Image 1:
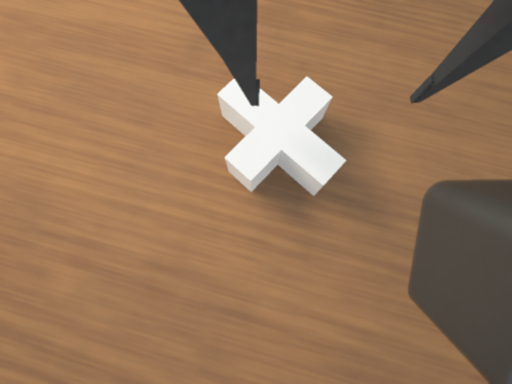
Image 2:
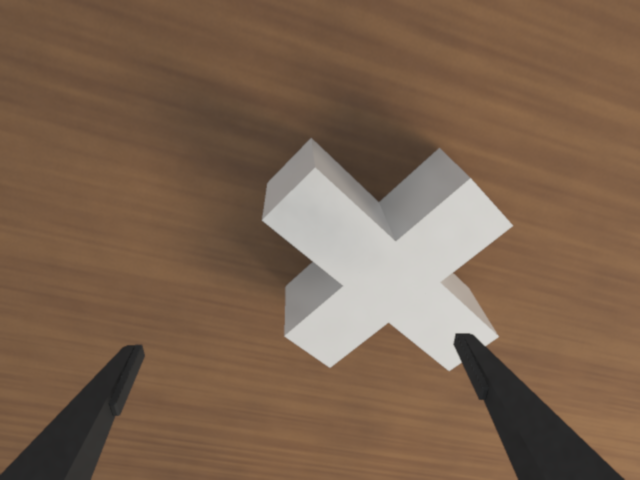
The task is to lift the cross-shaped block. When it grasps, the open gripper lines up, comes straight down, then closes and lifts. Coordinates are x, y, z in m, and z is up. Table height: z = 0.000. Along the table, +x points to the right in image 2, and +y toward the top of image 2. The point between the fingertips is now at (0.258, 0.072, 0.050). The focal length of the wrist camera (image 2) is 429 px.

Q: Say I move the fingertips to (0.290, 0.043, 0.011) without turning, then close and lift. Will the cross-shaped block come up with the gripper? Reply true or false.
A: false

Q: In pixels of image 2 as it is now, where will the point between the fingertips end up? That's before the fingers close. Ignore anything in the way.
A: (384, 327)

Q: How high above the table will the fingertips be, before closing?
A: 0.011 m
